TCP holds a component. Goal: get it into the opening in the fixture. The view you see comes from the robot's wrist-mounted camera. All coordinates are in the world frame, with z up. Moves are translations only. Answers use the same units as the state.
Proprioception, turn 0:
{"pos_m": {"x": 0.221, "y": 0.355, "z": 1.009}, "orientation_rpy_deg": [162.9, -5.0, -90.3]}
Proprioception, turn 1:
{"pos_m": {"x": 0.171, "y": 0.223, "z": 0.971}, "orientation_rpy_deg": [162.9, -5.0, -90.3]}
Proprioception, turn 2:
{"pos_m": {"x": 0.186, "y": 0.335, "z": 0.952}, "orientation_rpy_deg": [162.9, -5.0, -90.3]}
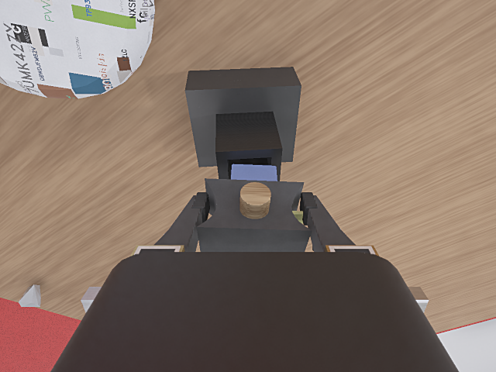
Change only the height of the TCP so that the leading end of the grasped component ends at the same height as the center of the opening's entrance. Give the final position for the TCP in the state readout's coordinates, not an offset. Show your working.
Now at {"x": 0.186, "y": 0.335, "z": 0.952}
Move by {"x": 0.000, "y": 0.000, "z": -0.004}
x: 0.186 + 0.000 = 0.186
y: 0.335 + 0.000 = 0.335
z: 0.952 - 0.004 = 0.948
=> {"x": 0.186, "y": 0.335, "z": 0.948}
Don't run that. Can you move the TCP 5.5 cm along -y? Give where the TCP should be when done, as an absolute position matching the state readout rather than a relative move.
{"x": 0.186, "y": 0.280, "z": 0.952}
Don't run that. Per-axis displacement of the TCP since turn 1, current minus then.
{"x": 0.015, "y": 0.112, "z": -0.019}
